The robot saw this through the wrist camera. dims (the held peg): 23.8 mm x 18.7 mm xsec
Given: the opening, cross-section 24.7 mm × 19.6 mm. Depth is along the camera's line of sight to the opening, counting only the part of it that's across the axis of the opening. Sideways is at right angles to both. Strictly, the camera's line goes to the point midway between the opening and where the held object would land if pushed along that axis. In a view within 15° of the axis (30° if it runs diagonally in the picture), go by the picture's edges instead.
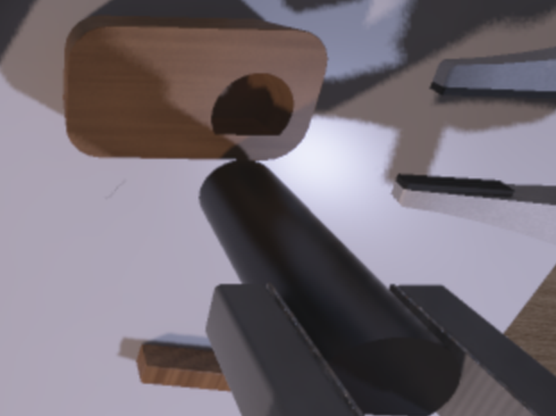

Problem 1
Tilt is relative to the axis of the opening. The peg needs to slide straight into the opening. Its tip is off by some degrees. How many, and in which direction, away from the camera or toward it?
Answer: 2 degrees, away from the camera.

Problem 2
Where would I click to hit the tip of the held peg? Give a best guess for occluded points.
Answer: [237, 193]

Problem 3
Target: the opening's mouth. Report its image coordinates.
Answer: [252, 113]

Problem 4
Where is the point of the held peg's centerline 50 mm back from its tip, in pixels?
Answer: [327, 315]

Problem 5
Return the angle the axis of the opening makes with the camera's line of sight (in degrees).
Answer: 32 deg

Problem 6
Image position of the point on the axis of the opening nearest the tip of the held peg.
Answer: [262, 120]

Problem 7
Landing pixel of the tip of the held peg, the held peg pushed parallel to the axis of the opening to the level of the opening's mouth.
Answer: [228, 183]
